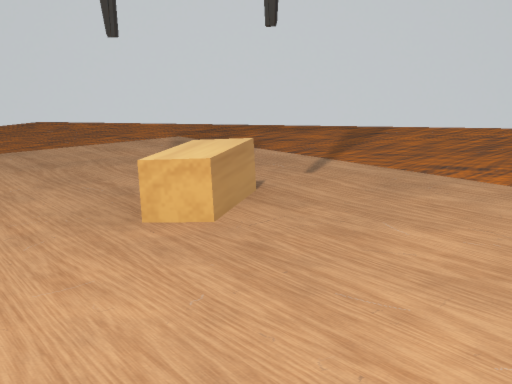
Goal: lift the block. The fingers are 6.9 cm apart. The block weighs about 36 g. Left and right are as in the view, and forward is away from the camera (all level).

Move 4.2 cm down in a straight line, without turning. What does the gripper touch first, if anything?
Nothing
